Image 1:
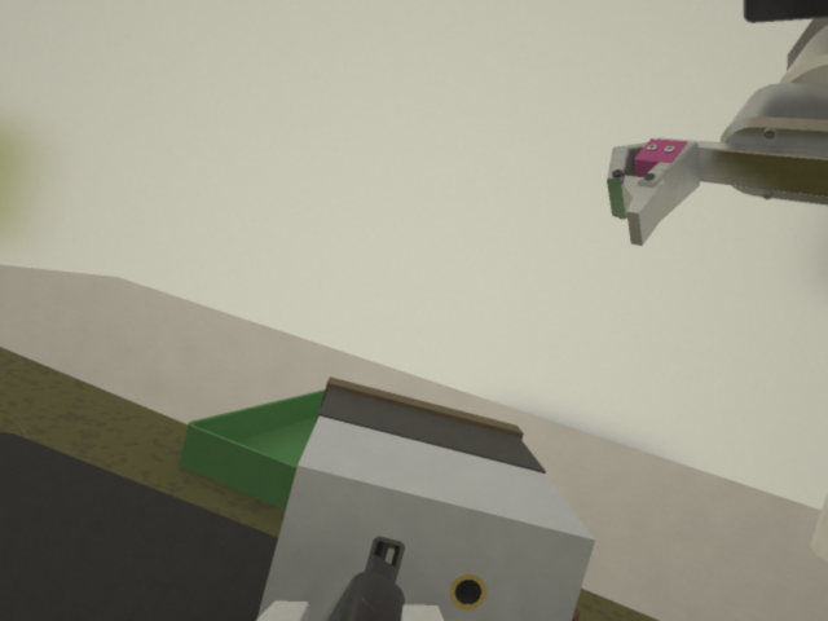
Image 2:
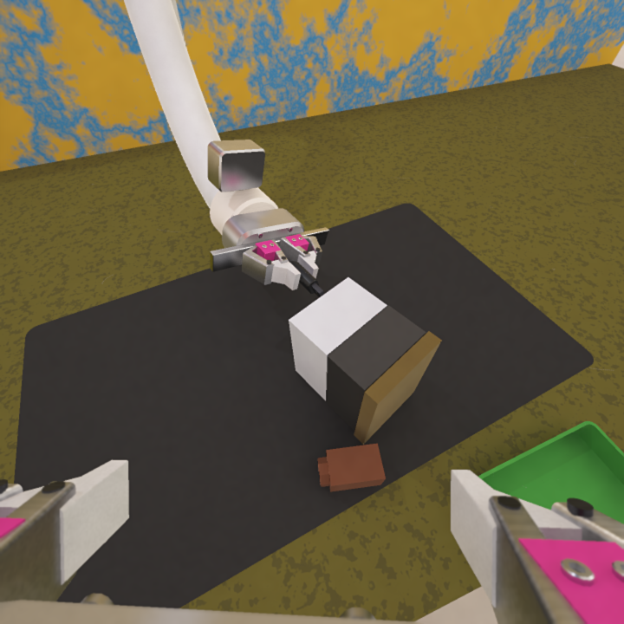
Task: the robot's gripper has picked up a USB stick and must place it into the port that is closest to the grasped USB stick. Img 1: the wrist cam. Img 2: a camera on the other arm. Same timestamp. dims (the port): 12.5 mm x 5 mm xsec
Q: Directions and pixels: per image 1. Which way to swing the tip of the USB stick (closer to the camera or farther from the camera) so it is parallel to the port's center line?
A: Closer
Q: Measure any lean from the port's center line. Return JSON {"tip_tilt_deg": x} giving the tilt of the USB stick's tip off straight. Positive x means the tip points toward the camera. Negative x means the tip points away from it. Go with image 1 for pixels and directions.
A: {"tip_tilt_deg": -3}
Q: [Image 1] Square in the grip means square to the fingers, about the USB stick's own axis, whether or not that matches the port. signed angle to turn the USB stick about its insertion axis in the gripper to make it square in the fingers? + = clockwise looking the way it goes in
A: -31°
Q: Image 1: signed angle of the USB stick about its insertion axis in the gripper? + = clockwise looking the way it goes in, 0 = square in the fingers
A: +31°
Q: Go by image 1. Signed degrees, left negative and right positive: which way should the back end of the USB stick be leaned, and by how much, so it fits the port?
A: +4°
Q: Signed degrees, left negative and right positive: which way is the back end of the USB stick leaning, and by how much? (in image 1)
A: -4°
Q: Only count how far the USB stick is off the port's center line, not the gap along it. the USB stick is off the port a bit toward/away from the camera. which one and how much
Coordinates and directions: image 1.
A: toward, 2 mm
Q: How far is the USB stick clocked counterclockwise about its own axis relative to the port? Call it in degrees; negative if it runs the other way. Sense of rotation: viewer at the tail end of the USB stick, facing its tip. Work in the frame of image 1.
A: -16
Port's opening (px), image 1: (381, 571)
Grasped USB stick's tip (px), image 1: (369, 586)
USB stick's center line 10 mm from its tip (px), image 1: (363, 612)
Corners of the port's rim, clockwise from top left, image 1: (377, 540), (401, 545), (385, 601), (362, 596)
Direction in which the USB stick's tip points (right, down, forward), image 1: [0.03, -0.02, 1.00]
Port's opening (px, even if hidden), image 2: (328, 304)
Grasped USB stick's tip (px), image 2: (322, 295)
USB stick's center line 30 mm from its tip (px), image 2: (302, 275)
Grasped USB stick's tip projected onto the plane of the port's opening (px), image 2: (330, 302)
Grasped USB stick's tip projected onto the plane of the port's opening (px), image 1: (370, 561)
